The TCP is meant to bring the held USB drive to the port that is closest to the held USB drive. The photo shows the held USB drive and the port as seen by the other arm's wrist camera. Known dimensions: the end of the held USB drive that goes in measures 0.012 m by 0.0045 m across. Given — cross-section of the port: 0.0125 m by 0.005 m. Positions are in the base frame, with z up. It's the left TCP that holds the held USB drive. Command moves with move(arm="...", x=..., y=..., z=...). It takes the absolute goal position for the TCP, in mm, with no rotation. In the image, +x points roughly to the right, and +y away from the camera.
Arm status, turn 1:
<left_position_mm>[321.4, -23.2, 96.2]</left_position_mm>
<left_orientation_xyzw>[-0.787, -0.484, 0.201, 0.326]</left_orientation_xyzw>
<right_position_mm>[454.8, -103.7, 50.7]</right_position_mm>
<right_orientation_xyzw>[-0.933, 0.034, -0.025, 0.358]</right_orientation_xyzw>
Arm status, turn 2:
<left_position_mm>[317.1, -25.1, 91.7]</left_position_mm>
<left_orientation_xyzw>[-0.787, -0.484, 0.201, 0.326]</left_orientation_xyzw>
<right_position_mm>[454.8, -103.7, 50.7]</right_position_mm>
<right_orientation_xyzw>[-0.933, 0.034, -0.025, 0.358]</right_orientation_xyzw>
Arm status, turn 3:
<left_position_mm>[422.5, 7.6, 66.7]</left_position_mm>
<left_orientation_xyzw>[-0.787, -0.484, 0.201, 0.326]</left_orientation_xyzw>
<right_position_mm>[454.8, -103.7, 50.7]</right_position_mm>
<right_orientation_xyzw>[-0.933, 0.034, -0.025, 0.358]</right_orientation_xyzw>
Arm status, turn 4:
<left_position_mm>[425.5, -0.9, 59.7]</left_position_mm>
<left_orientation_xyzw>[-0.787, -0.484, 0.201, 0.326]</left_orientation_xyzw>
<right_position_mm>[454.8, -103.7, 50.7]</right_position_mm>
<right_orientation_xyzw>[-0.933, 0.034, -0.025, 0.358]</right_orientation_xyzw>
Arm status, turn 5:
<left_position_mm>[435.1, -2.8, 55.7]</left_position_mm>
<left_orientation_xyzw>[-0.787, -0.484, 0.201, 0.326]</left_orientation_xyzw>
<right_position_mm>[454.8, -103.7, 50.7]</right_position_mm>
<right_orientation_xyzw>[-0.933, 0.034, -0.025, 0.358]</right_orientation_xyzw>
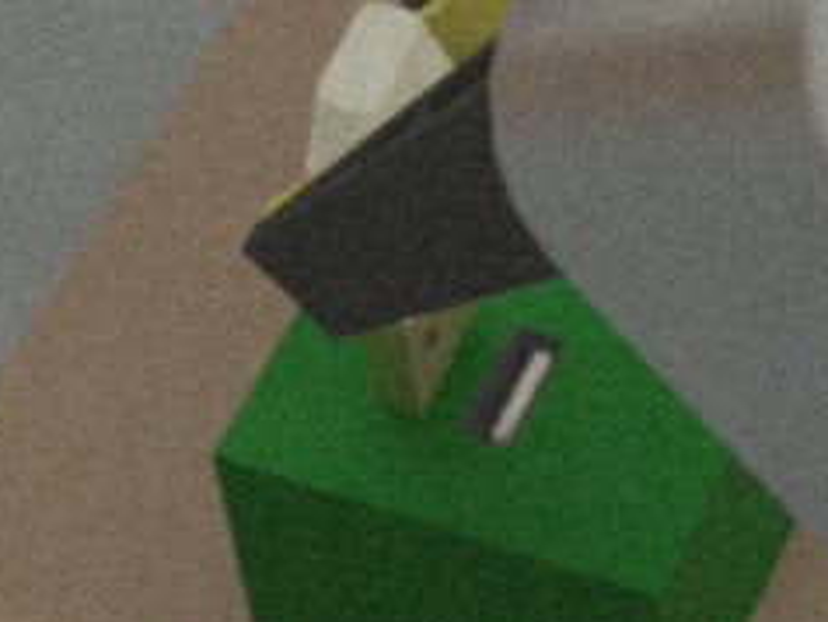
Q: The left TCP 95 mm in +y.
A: move(arm="left", x=435.1, y=92.2, z=55.7)

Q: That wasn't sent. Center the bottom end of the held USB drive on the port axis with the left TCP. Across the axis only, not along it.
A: move(arm="left", x=441.9, y=-6.3, z=55.7)
